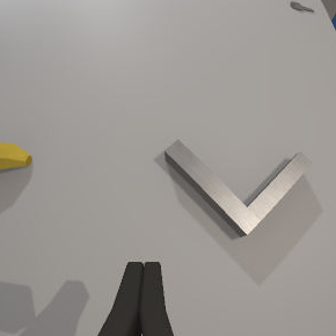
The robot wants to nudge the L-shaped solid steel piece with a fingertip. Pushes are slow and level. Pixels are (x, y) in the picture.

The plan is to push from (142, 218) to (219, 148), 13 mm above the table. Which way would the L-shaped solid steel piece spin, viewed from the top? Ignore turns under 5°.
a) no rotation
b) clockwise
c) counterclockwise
b
